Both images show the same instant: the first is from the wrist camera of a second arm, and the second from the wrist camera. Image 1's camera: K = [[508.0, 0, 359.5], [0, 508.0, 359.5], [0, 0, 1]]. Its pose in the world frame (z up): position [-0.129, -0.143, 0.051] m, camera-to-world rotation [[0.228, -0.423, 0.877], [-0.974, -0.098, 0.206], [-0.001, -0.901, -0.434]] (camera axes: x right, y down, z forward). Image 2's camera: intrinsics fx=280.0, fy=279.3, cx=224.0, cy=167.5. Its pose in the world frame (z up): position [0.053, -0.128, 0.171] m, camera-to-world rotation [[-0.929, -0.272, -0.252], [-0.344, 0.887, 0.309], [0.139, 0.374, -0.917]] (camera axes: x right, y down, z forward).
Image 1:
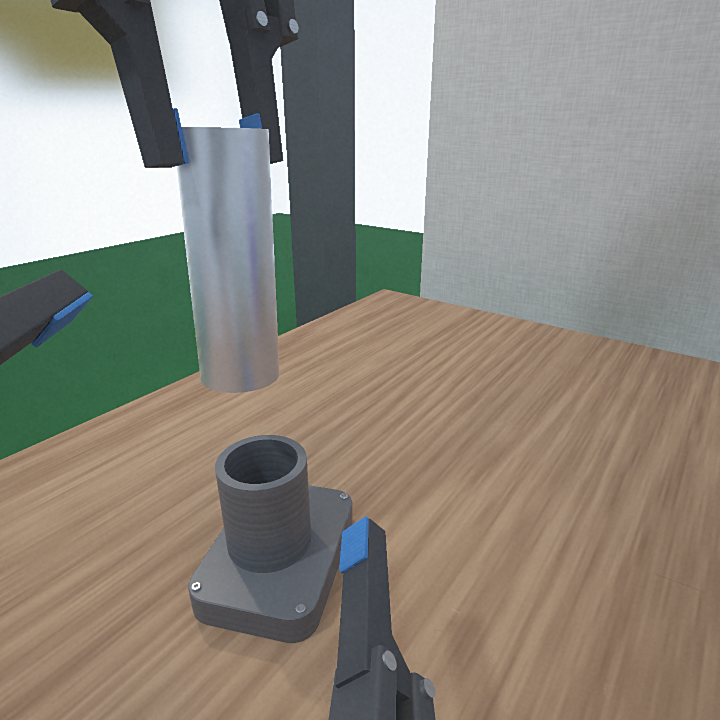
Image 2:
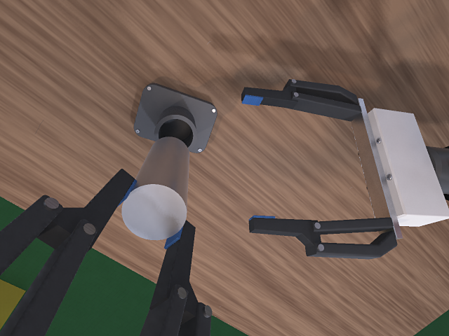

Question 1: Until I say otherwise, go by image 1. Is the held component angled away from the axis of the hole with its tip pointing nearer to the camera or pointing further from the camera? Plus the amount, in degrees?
nearer, 2 deg

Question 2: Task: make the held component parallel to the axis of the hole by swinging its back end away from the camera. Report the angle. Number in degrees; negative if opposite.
-2

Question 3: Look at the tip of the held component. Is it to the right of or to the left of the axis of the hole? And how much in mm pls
left, 4.7 mm

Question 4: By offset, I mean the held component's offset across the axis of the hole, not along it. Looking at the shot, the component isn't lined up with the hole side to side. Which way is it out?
Left

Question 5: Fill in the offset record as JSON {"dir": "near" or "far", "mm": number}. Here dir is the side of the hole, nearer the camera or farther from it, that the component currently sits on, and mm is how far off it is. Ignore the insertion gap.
{"dir": "far", "mm": 5.0}

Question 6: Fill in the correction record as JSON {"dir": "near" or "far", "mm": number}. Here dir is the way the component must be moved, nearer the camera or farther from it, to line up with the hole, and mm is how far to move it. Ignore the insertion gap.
{"dir": "near", "mm": 5.0}

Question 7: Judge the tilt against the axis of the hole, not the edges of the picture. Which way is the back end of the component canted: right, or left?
It's canted right.

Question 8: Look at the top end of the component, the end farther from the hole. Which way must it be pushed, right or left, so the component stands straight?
Left
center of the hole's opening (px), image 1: (261, 460)
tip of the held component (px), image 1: (240, 375)
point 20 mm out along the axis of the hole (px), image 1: (257, 421)
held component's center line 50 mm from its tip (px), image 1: (231, 253)
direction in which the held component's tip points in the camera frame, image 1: [-0.02, 0.92, 0.40]
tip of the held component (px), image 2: (169, 155)
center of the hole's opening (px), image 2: (175, 135)
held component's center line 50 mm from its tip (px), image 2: (163, 180)
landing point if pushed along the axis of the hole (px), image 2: (171, 141)
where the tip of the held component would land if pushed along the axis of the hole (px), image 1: (249, 455)

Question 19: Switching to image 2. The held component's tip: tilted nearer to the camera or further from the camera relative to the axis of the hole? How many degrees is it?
further, 1 deg

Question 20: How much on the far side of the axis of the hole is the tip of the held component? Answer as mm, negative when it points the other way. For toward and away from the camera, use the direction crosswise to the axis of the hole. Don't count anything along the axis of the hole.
5.9
